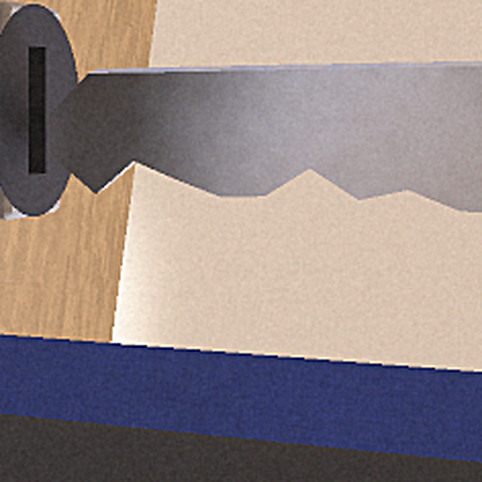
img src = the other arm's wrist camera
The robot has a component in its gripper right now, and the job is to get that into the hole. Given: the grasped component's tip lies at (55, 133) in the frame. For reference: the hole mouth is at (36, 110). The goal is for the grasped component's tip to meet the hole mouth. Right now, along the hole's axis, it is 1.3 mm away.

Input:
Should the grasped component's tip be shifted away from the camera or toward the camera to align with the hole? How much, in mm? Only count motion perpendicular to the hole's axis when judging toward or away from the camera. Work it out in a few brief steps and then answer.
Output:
Leading end at (55, 133), hole at (36, 110)
Gap along the axis ≈ 1.3 mm
Pushed straight in, it lands at (37, 132)
Its miss has a component of 1.0 px away from the camera
Scale that way ≈ 6.48 px/mm
Offset = 1.0 / 6.48 = 0.2 mm
Answer: 0.2 mm toward
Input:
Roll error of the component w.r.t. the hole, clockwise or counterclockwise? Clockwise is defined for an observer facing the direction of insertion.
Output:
Counterclockwise
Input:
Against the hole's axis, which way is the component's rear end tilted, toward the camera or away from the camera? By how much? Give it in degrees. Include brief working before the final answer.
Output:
If it were straight, the component would be seen about 65° from end-on
It's seen about 67° from end-on
Its rear end leans 67 - 65 = 2° away from the camera, so its leading end points toward the camera
Answer: 2° away
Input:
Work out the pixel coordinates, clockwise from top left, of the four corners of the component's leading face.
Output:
(47, 117), (60, 111), (63, 148), (50, 154)
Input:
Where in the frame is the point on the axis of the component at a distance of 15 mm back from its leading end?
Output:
(285, 134)
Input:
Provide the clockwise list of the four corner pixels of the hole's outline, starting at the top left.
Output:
(28, 45), (45, 47), (45, 173), (28, 175)
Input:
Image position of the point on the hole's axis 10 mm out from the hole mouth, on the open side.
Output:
(181, 110)
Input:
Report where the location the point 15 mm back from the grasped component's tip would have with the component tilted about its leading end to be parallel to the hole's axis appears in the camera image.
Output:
(283, 135)
